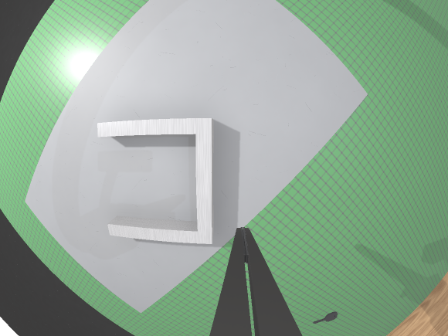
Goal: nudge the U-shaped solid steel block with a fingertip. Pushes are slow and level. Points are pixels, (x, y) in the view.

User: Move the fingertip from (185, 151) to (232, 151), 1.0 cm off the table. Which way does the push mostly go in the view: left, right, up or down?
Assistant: right

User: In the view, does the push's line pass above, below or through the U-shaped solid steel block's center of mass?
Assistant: Above it

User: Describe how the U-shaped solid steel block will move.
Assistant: It slides, and turns clockwise by about 15° (seen from above).
